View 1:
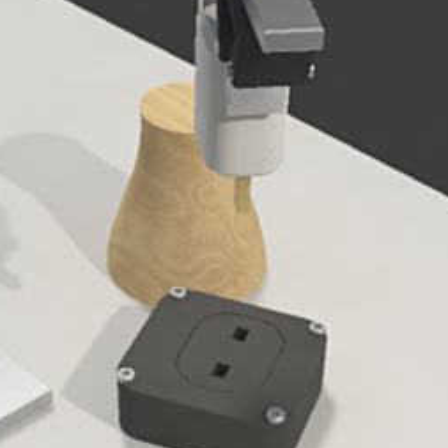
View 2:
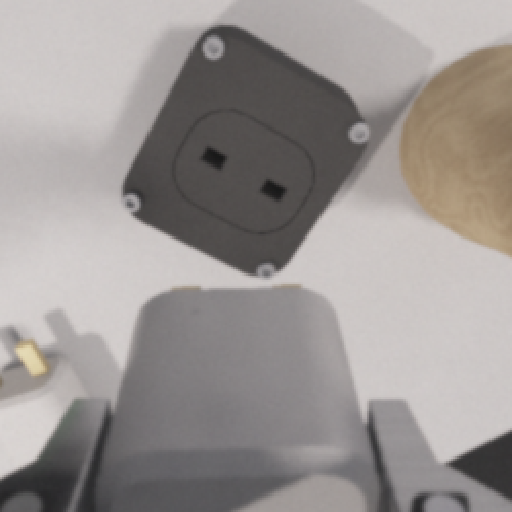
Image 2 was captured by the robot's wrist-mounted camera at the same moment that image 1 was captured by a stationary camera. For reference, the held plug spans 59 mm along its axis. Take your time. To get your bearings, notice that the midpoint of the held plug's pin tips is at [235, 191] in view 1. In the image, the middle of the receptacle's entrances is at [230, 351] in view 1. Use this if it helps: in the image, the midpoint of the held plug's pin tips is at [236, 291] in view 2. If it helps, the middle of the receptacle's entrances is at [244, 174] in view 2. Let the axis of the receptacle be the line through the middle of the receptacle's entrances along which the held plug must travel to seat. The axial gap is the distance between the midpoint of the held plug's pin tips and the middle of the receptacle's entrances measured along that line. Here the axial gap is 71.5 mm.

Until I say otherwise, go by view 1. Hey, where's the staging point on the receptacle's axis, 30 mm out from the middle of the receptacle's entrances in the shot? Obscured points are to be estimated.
[233, 288]

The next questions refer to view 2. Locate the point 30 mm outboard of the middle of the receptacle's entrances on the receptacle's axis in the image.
[241, 213]

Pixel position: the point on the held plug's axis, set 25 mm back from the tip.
[237, 366]

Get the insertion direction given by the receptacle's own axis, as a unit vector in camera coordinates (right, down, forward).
[0.01, -0.43, 0.90]

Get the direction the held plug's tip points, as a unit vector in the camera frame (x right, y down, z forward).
[-0.03, -0.45, 0.89]

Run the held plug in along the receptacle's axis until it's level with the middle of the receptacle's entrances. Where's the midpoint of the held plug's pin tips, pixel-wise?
[244, 173]

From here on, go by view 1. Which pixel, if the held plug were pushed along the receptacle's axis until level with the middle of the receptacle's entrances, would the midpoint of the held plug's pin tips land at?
[229, 351]

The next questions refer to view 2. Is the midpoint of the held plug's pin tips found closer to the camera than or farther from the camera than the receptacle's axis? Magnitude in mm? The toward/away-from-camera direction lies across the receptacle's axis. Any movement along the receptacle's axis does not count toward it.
0.4 mm closer

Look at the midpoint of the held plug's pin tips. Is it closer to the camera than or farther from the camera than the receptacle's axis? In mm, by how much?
0.4 mm closer

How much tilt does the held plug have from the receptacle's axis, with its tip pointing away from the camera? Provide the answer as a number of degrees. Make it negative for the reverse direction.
-1

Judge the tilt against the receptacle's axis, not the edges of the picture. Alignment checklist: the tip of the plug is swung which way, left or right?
left

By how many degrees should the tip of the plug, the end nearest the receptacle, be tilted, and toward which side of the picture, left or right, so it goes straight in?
2° to the right

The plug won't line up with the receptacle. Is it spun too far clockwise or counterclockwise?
It's spun 30° too far counterclockwise.

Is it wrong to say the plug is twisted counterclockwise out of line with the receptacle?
No
